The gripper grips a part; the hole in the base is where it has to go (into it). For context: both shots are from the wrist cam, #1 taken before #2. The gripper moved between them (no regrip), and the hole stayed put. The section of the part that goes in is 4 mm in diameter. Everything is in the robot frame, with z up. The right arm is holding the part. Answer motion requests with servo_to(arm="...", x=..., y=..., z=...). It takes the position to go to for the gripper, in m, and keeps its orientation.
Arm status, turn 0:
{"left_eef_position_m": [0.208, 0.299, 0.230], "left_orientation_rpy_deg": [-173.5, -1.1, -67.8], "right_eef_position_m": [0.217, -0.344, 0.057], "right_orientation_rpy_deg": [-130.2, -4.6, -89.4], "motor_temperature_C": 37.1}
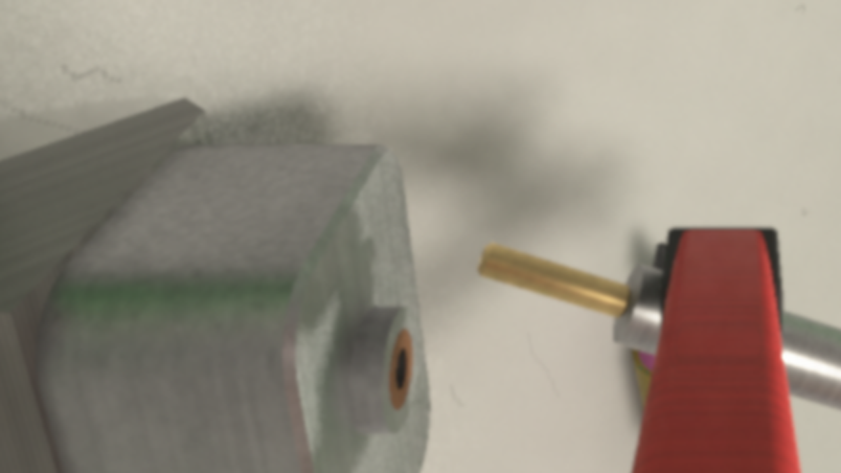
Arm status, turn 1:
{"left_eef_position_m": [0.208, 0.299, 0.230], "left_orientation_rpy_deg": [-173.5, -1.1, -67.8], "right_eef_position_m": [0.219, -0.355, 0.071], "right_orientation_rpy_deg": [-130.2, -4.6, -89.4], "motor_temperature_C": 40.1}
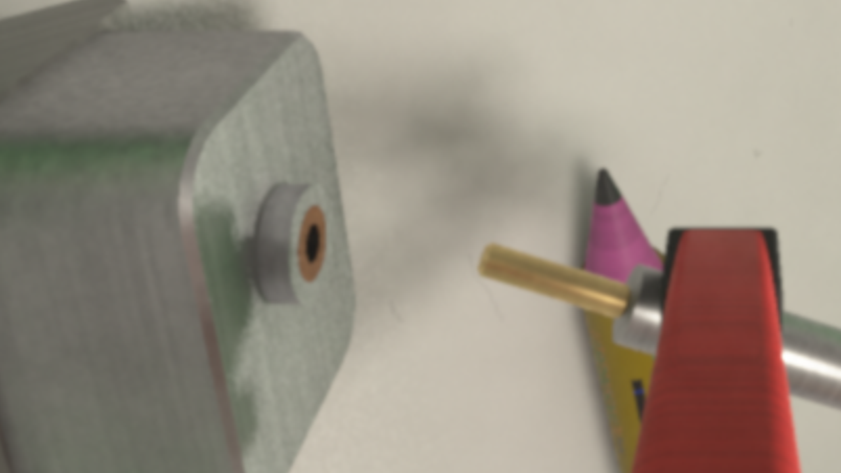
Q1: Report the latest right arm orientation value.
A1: [-130.2, -4.6, -89.4]
